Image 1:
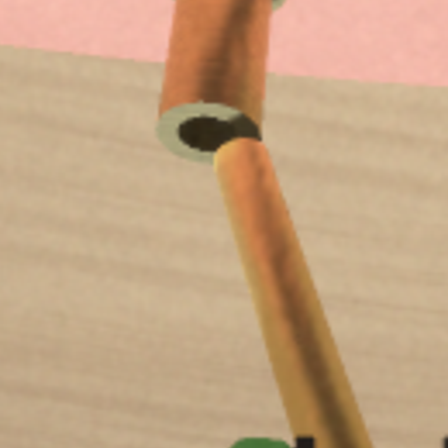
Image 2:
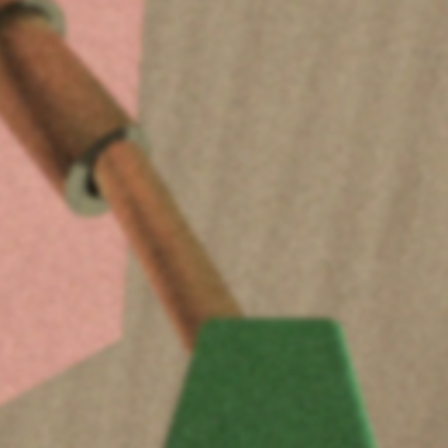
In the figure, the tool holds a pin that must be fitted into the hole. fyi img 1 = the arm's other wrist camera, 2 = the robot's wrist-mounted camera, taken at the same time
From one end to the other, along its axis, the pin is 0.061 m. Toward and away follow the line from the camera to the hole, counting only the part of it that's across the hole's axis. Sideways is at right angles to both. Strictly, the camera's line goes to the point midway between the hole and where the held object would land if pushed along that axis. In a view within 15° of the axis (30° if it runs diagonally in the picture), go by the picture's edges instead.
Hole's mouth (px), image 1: (208, 134)
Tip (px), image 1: (240, 158)
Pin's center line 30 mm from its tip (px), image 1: (318, 401)
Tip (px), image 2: (120, 166)
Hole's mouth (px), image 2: (109, 172)
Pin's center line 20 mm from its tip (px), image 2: (187, 283)
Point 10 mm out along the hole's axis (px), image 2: (164, 239)
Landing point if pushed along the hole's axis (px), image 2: (105, 148)
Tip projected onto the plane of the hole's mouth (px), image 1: (242, 133)
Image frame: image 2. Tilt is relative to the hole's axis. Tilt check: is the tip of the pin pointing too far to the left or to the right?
right
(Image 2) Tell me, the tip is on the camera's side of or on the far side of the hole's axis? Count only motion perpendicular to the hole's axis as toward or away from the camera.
Camera's side
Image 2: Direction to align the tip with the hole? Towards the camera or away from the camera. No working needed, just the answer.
Away
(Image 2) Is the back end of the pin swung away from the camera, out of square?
No
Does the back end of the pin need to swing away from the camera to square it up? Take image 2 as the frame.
Yes
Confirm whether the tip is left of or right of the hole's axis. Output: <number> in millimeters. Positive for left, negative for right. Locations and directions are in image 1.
-3.3
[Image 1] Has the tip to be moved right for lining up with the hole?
No
